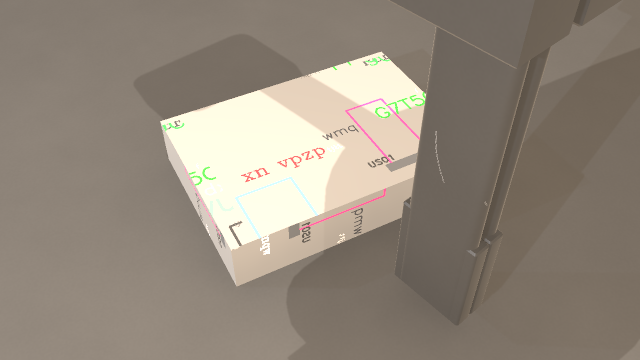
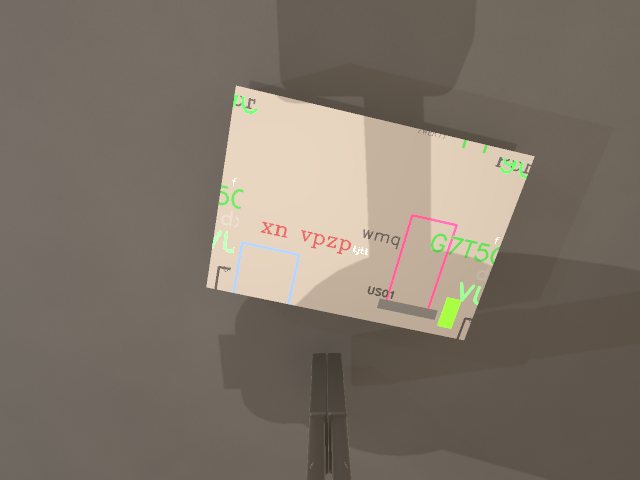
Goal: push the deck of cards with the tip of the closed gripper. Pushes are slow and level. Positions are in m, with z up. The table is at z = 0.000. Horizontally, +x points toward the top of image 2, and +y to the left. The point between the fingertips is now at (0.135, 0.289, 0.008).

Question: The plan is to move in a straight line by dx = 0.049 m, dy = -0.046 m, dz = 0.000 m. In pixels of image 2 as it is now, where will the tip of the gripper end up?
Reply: (458, 262)

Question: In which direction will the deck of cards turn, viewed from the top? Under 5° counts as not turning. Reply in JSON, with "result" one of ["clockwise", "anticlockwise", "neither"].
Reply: {"result": "anticlockwise"}
